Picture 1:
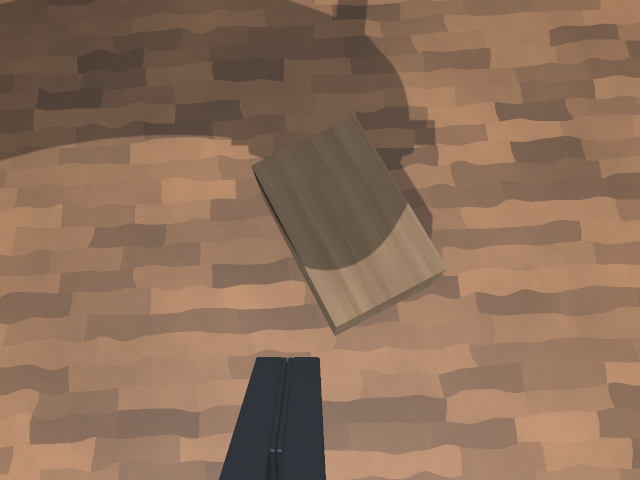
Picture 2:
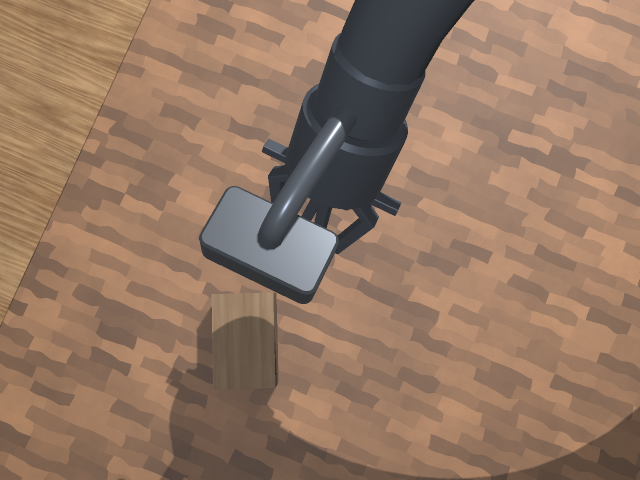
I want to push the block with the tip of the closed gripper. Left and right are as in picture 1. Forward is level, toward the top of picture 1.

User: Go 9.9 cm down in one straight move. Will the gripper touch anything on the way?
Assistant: No.
